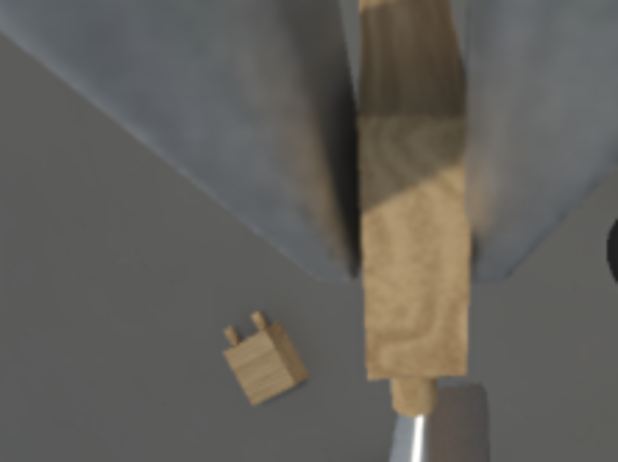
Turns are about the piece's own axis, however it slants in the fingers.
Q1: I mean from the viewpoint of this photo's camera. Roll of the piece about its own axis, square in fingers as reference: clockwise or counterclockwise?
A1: counterclockwise
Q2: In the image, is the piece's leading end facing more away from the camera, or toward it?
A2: away
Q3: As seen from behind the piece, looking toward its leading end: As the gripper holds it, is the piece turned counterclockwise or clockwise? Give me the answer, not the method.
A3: counterclockwise
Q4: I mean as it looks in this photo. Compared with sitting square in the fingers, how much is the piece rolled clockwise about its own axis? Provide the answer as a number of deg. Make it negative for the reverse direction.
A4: -4
